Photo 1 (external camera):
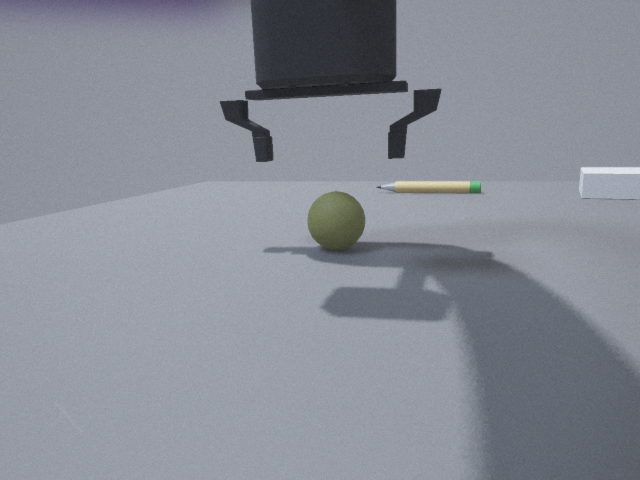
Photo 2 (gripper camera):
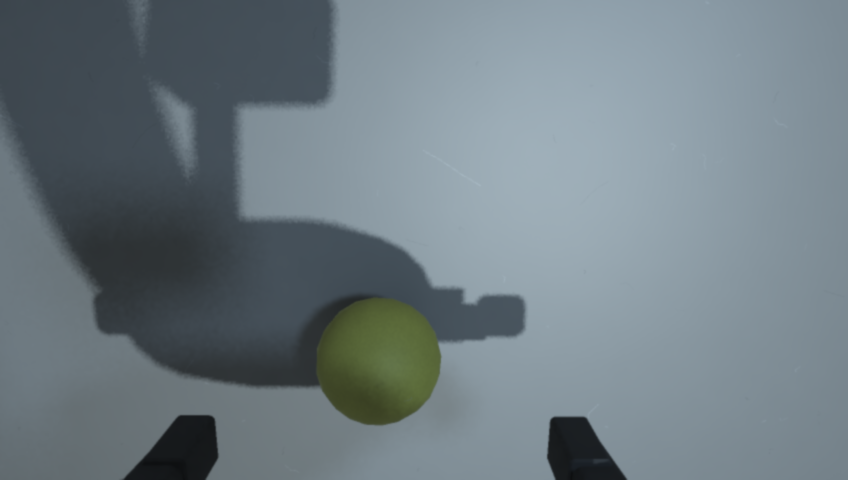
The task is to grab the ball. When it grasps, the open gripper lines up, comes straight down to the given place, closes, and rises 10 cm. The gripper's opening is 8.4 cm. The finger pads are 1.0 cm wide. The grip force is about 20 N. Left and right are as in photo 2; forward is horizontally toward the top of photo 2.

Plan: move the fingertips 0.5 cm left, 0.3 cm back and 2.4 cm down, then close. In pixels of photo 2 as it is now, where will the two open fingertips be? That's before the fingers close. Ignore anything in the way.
(232, 397) and (511, 398)

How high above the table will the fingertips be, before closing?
4.0 cm

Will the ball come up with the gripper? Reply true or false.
false
